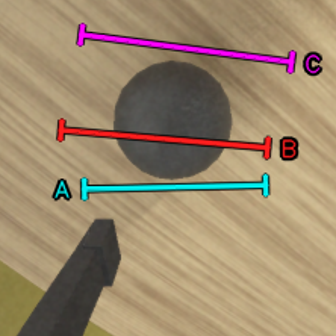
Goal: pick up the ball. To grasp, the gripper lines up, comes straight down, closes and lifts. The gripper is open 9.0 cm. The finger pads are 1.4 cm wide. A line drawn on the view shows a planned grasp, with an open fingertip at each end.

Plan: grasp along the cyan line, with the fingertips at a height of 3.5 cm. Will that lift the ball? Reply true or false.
false
